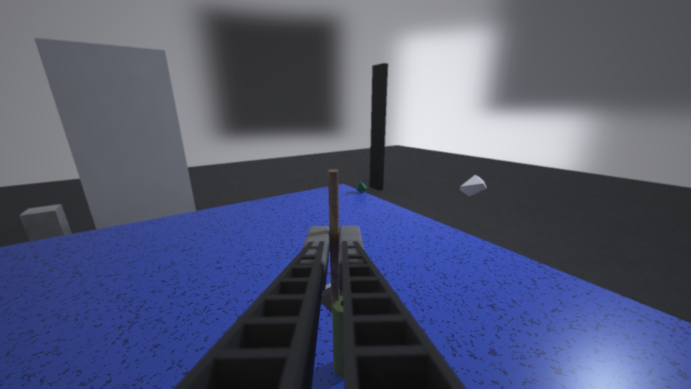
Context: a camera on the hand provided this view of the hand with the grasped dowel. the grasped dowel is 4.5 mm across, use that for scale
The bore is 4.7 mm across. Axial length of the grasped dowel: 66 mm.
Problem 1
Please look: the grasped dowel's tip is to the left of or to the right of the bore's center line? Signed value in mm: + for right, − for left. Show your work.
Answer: Bottom at (335, 298), bore at (344, 303)
Gap along the axis ≈ 1.6 mm
Pushed straight in, it lands at (335, 300)
Its miss has a component of 9.2 px left
Scale that way ≈ 1.99 px/mm
Offset = 9.2 / 1.99 = 4.6 mm
Answer: -4.6
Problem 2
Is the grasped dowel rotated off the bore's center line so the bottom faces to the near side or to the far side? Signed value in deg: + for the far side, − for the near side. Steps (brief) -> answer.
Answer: If it were straight, the grasped dowel would be seen about 51° from end-on
It's seen about 49° from end-on
Its top leans 51 - 49 = 2° to the near side, so its bottom points to the far side
Answer: 2
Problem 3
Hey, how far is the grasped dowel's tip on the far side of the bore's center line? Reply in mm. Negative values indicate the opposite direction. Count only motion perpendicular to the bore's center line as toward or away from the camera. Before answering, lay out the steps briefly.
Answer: Bottom at (335, 298), bore at (344, 303)
Gap along the axis ≈ 1.6 mm
Pushed straight in, it lands at (335, 300)
Its miss has a component of 2.9 px to the far side
Scale that way ≈ 1.39 px/mm
Offset = 2.9 / 1.39 = 2.1 mm
Answer: 2.1
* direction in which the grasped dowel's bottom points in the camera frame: [0.00, 0.94, 0.34]
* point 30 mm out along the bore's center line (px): (344, 250)
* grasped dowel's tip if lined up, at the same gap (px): (344, 300)
